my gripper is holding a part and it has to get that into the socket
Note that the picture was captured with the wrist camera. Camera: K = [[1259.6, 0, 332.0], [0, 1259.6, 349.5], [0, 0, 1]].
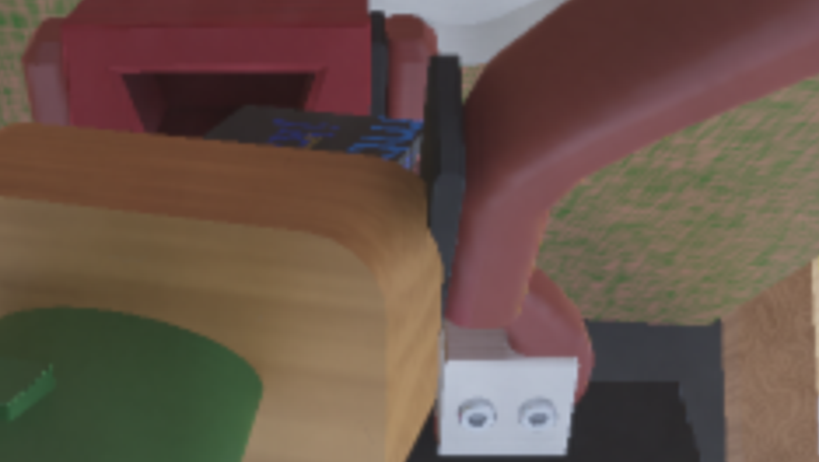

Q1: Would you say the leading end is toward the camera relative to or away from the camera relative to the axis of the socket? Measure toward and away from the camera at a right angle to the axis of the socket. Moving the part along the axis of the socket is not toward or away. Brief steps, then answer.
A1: Leading end at (337, 143), socket at (219, 111)
Gap along the axis ≈ 13.0 mm
Pushed straight in, it lands at (338, 102)
Its miss has a component of 30.6 px toward the camera
Scale that way ≈ 9.78 px/mm
Offset = 30.6 / 9.78 = 3.1 mm
=> toward

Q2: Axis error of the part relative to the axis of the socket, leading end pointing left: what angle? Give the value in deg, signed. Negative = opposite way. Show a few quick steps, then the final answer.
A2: Leading end at (337, 143)
50 mm back along its center line: (70, 411)
If it were straight, that would be at (331, 430)
The difference has a component of 261.3 px left
At about 18.03 px/mm, that's 261.3 / 18.03 = 14.5 mm
Its tail end leans asin(14.5 / 50) = 17° that way, so its leading end points right
=> -17

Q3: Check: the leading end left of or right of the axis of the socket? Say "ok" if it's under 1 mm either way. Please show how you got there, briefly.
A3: Leading end at (337, 143), socket at (219, 111)
Gap along the axis ≈ 13.0 mm
Pushed straight in, it lands at (338, 102)
Its miss has a component of 116.4 px right
Scale that way ≈ 10.08 px/mm
Offset = 116.4 / 10.08 = 11.5 mm
=> right

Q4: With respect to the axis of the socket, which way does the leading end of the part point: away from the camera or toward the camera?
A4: toward

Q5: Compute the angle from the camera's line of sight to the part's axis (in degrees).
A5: 25

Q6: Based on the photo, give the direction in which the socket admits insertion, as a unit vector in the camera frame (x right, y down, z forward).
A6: [0.01, -0.46, 0.89]

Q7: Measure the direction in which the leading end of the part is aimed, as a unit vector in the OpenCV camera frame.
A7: [0.31, -0.44, 0.84]

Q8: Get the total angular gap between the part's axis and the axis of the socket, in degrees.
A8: 17
